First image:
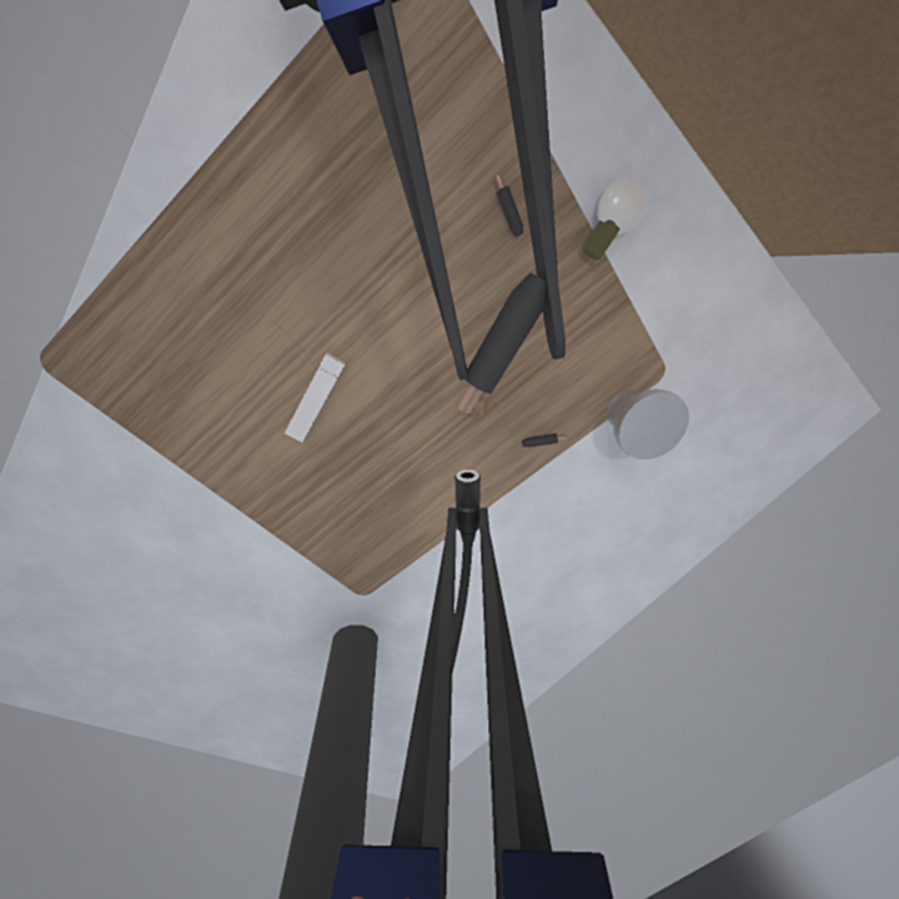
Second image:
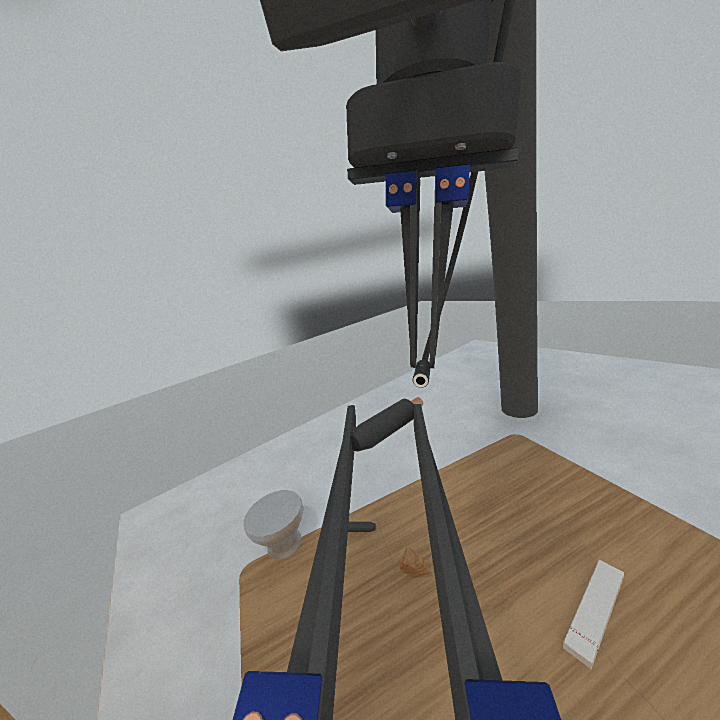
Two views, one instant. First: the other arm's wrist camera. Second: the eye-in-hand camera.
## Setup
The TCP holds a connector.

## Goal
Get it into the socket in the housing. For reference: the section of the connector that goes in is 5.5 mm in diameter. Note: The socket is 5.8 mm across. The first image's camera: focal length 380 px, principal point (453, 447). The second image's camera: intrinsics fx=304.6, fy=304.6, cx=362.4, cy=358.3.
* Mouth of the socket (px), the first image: (467, 475)
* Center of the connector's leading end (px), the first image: (462, 410)
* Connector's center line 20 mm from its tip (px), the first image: (491, 361)
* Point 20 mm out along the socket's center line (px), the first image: (467, 428)
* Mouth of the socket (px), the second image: (420, 380)
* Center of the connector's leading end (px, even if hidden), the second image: (419, 401)
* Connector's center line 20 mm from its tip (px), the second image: (396, 416)
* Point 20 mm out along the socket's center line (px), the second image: (417, 395)
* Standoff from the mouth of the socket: 26.9 mm
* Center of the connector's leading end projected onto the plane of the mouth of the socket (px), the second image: (423, 380)
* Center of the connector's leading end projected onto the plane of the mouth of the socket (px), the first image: (463, 475)
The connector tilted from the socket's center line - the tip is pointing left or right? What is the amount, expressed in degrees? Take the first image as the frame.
30 degrees left
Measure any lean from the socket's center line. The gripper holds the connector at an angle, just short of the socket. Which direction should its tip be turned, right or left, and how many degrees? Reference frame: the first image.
Right, 30 degrees
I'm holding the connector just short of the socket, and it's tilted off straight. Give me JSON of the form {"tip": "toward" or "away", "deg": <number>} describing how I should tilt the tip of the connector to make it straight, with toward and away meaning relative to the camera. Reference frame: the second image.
{"tip": "away", "deg": 5}
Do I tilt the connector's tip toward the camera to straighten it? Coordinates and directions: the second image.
No.
